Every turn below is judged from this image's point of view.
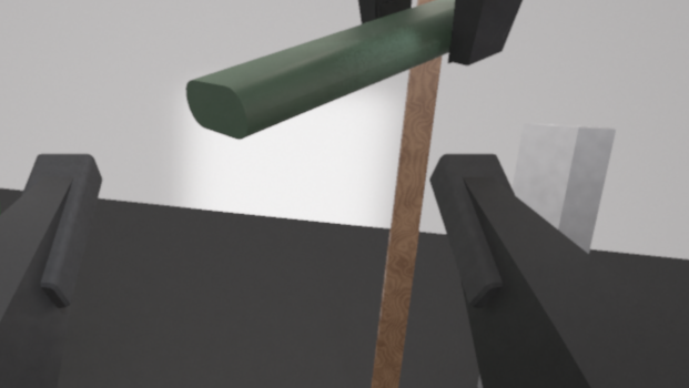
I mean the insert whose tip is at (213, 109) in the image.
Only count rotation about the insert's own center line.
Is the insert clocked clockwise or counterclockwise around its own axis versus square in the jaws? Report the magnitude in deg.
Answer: 8° counterclockwise
